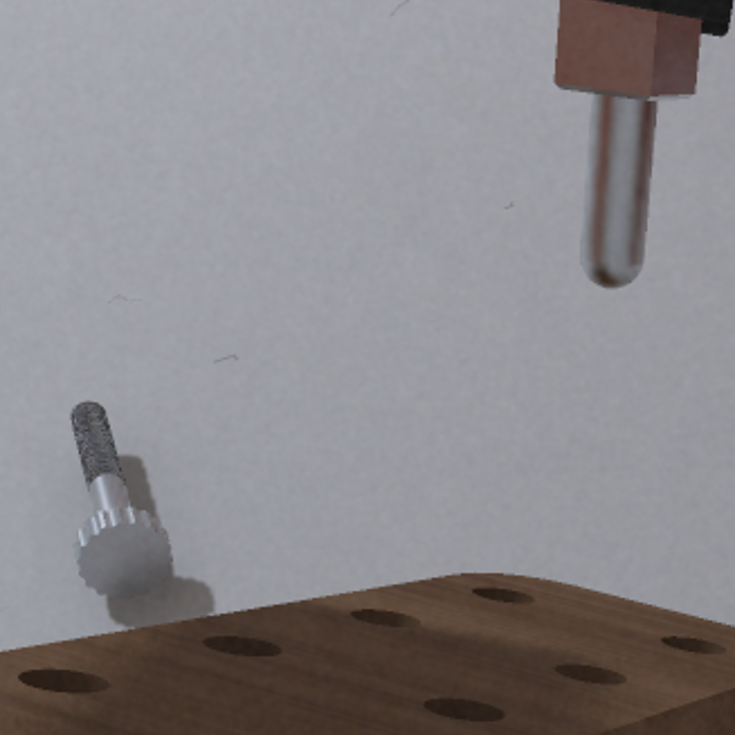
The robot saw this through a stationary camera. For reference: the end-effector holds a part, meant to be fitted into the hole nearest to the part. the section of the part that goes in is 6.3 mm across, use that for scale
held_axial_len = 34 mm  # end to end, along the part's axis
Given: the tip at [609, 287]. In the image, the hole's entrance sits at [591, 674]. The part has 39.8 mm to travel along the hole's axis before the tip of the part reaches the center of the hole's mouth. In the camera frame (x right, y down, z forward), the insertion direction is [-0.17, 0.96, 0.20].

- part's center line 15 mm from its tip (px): [622, 129]
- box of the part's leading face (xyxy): [594, 285, 624, 290]
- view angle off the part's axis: 81°
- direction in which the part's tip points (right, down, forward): [-0.11, 0.95, 0.31]
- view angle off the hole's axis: 77°
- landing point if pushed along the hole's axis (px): [547, 684]
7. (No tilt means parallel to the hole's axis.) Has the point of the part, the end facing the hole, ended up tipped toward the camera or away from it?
Away from it
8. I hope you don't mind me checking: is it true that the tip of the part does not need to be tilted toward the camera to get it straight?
No
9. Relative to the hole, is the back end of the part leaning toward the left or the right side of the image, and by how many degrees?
Toward the left side, 4 degrees
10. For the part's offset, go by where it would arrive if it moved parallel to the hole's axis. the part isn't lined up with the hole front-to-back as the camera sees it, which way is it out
forward, toward the camera
